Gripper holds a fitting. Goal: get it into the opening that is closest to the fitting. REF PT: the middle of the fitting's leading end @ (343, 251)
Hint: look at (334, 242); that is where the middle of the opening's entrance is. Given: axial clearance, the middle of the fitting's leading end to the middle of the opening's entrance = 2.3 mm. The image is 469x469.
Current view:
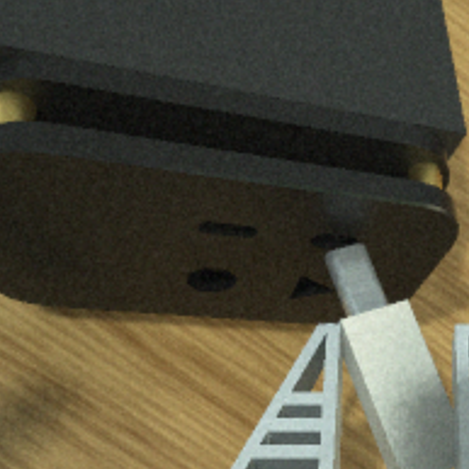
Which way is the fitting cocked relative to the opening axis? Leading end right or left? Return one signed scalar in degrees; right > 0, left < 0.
-15
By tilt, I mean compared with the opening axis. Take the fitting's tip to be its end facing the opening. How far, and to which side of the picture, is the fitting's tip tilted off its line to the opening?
15° to the left
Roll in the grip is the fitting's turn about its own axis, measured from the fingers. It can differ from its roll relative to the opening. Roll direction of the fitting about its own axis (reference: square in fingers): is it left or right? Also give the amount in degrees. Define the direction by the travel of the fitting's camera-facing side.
18° right
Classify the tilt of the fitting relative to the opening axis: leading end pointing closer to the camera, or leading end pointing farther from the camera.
closer
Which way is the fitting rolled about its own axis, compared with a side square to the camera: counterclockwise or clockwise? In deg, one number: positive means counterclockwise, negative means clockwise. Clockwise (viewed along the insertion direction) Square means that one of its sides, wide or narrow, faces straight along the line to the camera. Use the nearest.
-22
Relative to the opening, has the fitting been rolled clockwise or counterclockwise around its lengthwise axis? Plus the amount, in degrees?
7° counterclockwise
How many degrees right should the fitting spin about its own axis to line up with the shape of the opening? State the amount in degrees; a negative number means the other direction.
+7
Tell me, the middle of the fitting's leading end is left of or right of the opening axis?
right
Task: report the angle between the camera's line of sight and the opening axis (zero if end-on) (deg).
58
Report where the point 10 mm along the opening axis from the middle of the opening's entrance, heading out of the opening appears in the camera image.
(340, 301)
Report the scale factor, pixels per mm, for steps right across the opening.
6.7
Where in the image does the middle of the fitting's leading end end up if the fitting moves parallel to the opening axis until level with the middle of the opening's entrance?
(342, 238)
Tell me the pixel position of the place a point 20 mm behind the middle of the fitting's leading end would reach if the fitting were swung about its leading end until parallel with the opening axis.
(357, 376)
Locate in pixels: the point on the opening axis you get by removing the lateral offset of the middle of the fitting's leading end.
(336, 255)
